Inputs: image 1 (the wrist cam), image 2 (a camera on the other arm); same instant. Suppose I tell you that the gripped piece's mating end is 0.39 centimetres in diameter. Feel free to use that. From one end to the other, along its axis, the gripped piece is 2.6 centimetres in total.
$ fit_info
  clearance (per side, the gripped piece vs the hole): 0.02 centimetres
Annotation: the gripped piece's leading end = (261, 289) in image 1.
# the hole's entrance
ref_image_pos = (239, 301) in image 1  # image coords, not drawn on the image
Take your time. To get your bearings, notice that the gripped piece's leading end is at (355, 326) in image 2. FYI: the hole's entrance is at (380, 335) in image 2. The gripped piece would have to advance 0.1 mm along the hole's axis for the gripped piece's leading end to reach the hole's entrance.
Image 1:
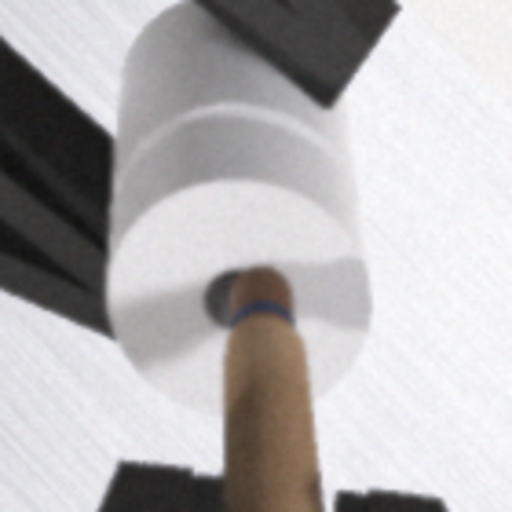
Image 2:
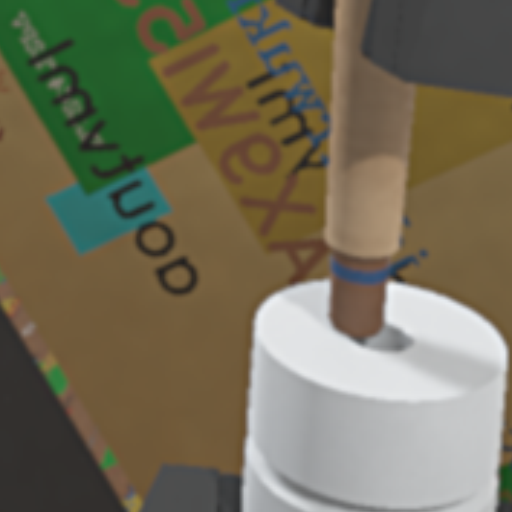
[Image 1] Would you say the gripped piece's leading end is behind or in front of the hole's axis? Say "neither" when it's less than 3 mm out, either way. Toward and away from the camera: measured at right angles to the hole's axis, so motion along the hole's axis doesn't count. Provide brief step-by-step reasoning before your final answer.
Image 1: tip at (261, 289), hole at (239, 301)
Image 2: tip at (355, 326), hole at (380, 335)
Let g be the gap along the axis, d the offset away from image 1's camera, and s the offset to the right in image 1
s ≈ 1.4 mm
In image 1 it looks -0.7 mm out along the axis: 0.59 g + 0.8 d - 0.01 s = -0.7
In image 2 it looks 0.3 mm out along the axis: 0.91 g + 0.27 d + 0.32 s = 0.3
Solving: g = 0.1 mm, d = -0.9 mm
So: neither
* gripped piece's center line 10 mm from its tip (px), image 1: (267, 404)
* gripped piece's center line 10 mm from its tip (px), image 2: (366, 178)
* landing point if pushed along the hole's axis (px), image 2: (355, 328)
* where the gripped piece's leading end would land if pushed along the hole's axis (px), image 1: (261, 287)
